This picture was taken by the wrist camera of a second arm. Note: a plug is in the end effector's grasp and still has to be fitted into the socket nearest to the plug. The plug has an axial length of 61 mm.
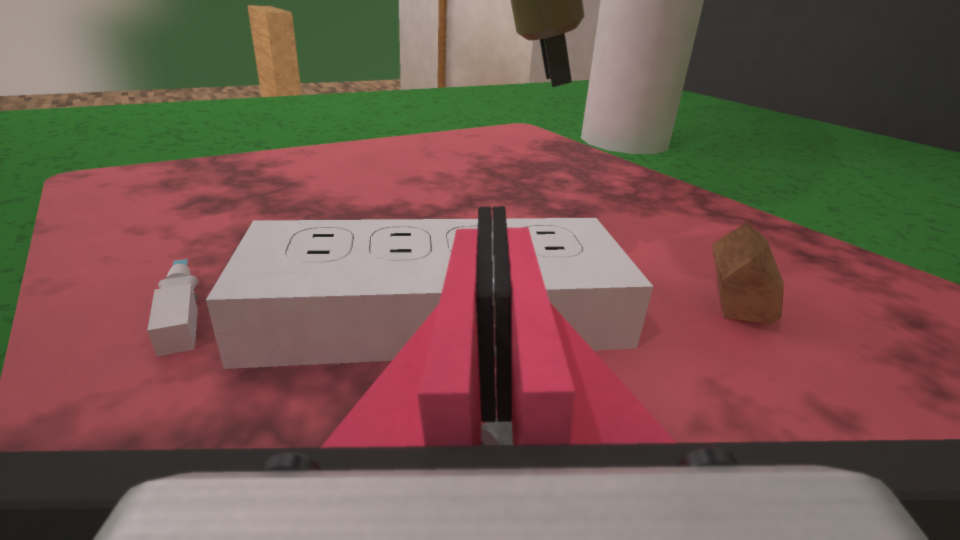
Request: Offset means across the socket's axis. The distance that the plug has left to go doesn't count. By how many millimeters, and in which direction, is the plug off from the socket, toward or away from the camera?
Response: 8.2 mm away from the camera
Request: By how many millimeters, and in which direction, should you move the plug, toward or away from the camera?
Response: 8.2 mm toward the camera
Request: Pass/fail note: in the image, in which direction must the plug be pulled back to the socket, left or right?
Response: Right
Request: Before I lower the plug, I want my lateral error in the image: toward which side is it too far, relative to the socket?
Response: The left.
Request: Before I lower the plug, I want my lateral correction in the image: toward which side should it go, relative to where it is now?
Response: The right.
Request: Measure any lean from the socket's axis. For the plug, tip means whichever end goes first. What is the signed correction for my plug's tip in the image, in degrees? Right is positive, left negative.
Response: -16°
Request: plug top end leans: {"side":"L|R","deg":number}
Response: {"side":"L","deg":16}
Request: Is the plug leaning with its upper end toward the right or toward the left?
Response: Its upper end is leaning toward the left.
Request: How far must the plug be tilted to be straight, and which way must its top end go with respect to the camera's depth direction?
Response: 5 degrees, top end away from the camera
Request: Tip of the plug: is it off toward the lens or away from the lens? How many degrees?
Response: Away from the lens, 5°
